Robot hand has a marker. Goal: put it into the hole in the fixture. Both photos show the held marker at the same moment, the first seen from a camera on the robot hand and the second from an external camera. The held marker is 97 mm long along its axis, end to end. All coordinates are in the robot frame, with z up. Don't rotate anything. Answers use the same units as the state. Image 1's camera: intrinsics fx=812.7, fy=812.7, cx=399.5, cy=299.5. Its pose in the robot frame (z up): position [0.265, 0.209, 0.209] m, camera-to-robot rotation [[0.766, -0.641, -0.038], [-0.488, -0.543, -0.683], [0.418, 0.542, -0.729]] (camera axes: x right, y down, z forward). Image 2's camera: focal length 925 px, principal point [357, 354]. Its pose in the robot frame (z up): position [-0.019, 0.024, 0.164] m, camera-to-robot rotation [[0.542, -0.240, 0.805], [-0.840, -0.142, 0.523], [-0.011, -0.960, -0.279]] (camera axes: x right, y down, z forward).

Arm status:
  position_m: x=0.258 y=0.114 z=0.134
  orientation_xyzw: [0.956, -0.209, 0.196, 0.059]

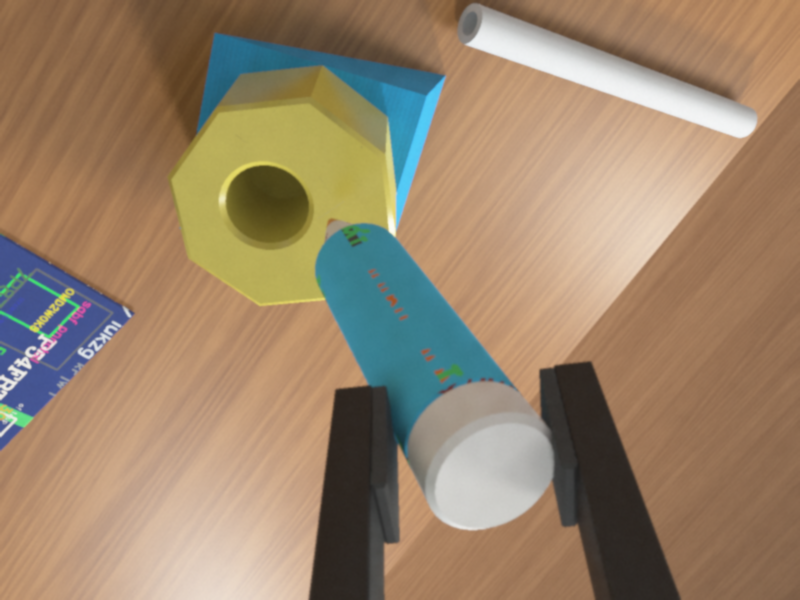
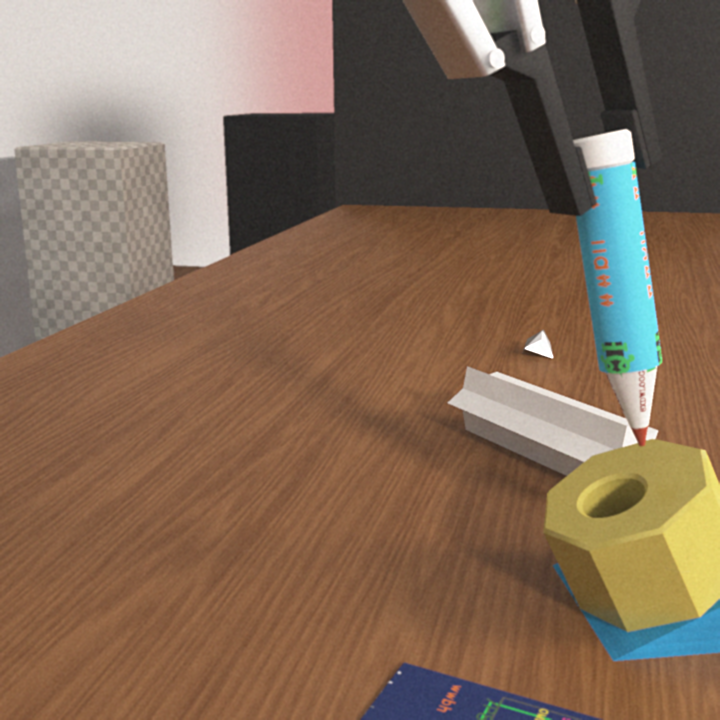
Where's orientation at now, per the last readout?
[0.956, -0.209, 0.196, 0.059]

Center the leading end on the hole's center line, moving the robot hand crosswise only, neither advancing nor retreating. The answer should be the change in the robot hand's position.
x=-0.012 y=0.008 z=-0.007

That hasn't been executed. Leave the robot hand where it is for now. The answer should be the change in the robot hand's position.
x=0.000 y=0.000 z=0.000
